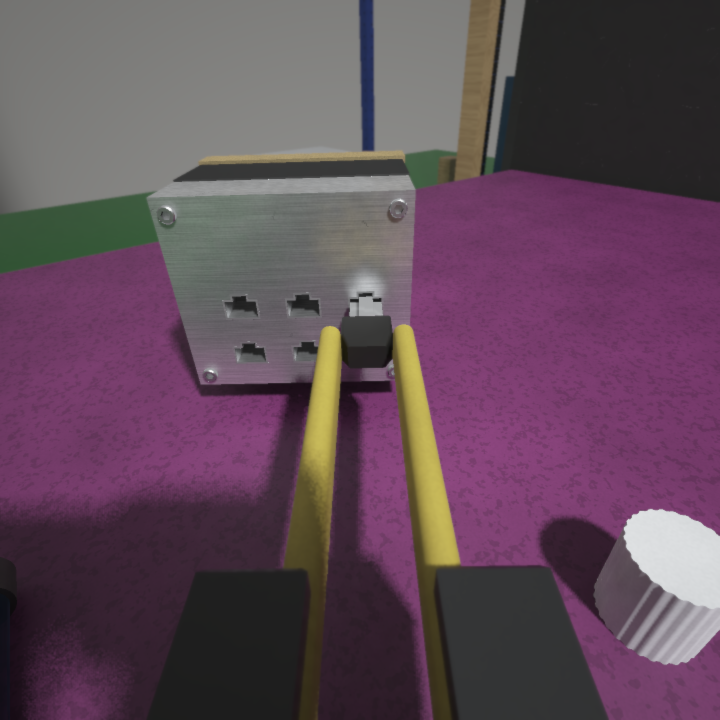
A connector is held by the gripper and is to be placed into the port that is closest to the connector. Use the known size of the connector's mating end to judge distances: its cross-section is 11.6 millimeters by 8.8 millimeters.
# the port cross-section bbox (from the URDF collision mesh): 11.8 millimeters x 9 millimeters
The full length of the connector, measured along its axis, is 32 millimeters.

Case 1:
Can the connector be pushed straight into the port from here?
Yes. It's lined up and straight, so push it straight in.
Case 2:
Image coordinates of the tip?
[365, 309]
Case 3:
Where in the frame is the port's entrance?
[365, 306]
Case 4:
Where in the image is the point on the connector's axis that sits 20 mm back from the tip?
[366, 337]
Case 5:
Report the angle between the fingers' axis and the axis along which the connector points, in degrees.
0°
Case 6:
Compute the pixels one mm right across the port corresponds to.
2.6
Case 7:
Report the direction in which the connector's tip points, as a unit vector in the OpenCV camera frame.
[0.00, -0.56, 0.83]
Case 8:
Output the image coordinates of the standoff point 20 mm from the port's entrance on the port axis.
[366, 333]
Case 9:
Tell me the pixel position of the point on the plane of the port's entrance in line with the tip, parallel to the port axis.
[365, 307]
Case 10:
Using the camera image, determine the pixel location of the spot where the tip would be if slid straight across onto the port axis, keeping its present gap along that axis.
[365, 309]
